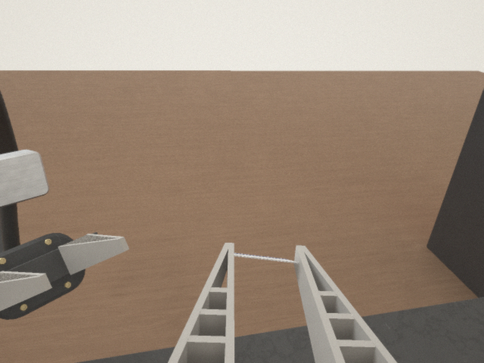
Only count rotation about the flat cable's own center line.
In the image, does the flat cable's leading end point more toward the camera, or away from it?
Away

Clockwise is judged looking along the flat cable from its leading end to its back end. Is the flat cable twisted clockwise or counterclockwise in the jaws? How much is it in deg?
4.4 degrees counterclockwise
